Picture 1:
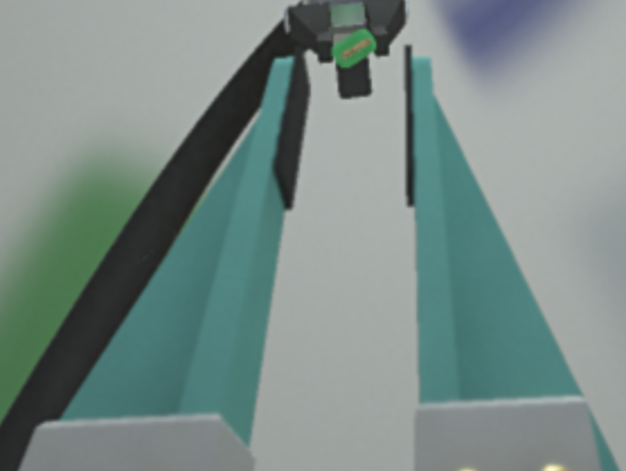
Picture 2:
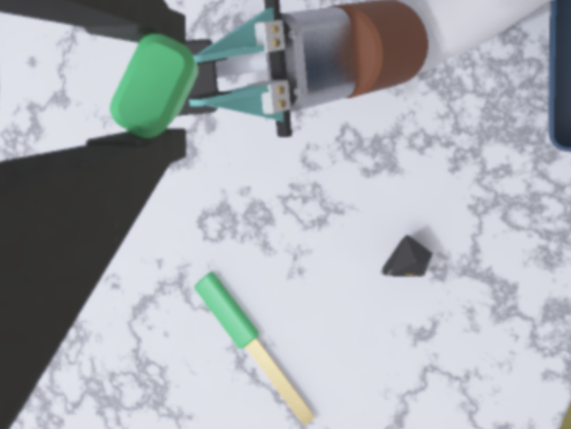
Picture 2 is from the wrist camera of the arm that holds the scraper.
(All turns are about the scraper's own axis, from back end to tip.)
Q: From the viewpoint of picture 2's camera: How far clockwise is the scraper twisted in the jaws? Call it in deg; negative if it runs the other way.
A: 26
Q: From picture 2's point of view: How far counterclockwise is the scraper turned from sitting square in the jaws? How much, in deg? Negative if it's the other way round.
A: -26
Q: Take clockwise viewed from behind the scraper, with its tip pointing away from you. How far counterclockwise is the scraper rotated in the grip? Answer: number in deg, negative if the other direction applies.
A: -26
